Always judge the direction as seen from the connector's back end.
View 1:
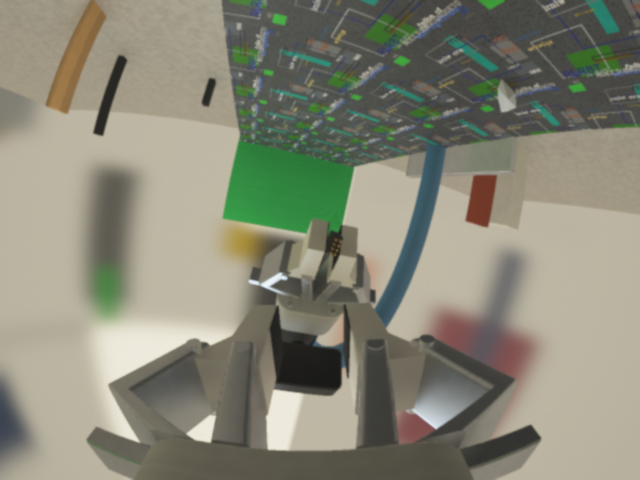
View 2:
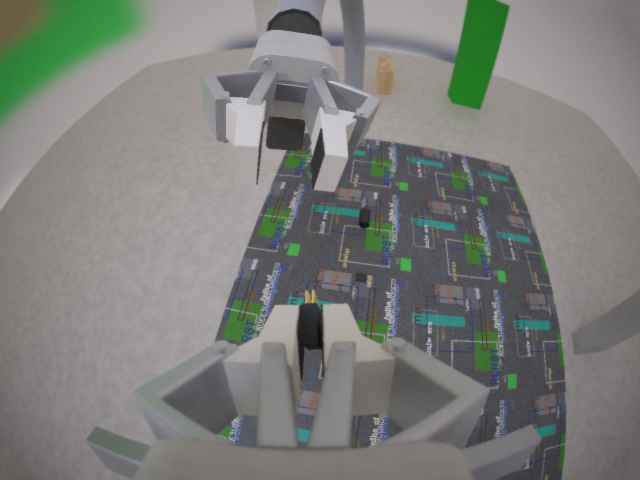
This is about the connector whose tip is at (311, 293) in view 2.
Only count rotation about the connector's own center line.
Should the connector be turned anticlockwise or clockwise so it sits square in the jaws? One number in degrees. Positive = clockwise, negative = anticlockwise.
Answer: +8.7

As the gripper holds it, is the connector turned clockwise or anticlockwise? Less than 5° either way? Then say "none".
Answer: anticlockwise
